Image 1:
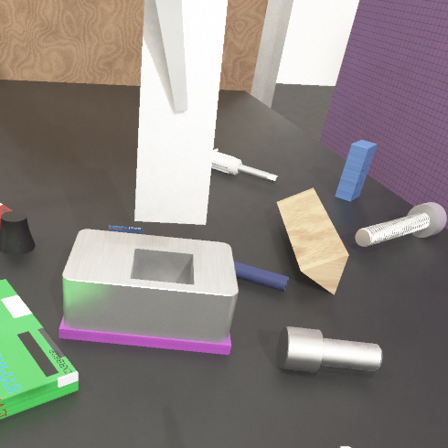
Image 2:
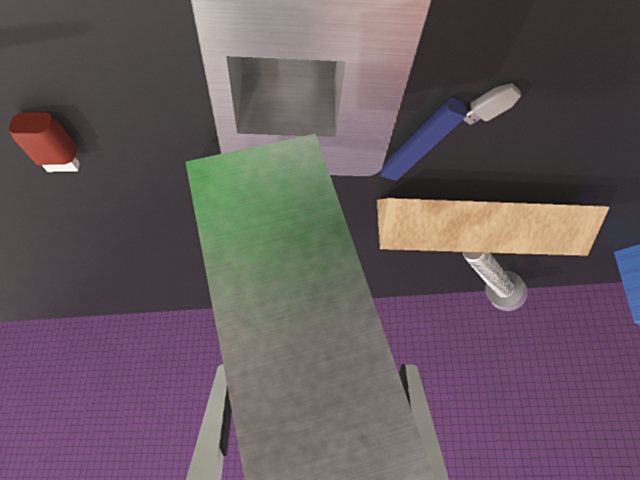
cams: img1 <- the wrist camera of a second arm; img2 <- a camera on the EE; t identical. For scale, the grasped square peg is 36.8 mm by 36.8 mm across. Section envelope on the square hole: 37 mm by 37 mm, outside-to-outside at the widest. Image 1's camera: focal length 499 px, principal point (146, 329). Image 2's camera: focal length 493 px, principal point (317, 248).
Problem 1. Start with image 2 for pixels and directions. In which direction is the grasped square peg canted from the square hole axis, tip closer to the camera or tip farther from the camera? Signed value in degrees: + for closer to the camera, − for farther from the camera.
-3

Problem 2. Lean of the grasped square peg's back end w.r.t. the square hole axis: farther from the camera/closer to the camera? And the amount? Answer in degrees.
3° closer

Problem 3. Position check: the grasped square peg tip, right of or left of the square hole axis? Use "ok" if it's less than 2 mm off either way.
left

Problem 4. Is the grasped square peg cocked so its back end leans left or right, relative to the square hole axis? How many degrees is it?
15° right

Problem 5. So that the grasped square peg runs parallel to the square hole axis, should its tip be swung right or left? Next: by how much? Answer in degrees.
15° right

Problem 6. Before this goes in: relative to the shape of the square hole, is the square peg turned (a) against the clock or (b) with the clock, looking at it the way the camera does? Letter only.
a

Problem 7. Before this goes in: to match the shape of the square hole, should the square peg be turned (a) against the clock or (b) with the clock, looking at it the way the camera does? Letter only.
b
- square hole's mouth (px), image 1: (163, 265)
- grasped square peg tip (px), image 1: (168, 217)
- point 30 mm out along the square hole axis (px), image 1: (168, 219)
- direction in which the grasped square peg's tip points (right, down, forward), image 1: [-0.05, 0.93, 0.37]
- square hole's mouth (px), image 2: (286, 100)
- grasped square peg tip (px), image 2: (258, 185)
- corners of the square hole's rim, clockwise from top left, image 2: (226, 56), (345, 61), (335, 137), (237, 133)
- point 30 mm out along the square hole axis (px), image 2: (283, 173)
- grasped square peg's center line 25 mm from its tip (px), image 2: (277, 254)
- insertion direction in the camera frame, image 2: [0.00, -0.90, 0.44]
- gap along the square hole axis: 34.8 mm
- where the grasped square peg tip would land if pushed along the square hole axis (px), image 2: (264, 99)
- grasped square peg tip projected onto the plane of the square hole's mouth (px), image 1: (162, 272)

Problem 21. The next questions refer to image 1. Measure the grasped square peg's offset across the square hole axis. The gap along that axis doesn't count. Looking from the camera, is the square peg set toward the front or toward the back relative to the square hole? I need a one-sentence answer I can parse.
It is set toward the front.

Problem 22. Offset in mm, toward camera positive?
7.6 mm
